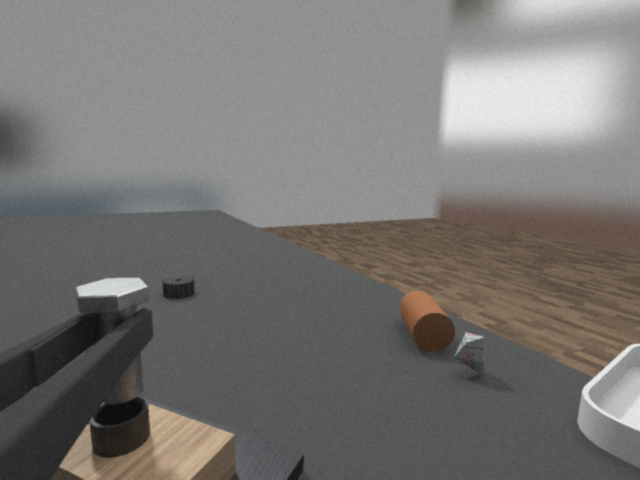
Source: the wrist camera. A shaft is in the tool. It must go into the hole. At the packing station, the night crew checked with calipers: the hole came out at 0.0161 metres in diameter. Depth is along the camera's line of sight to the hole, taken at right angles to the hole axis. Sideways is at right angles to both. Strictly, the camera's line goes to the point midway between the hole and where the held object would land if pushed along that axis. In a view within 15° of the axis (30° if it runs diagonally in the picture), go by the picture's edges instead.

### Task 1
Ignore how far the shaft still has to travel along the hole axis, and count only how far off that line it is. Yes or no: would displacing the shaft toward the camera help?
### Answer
Yes

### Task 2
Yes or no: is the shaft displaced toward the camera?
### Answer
No

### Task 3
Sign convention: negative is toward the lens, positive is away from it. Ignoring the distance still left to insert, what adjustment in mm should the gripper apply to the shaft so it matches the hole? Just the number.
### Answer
-4.8

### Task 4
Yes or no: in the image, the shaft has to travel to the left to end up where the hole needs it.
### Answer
Yes

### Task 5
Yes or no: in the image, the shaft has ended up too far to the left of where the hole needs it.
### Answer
No

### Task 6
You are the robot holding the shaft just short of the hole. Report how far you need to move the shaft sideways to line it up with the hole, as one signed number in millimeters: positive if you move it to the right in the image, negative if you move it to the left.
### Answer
-1.4 mm
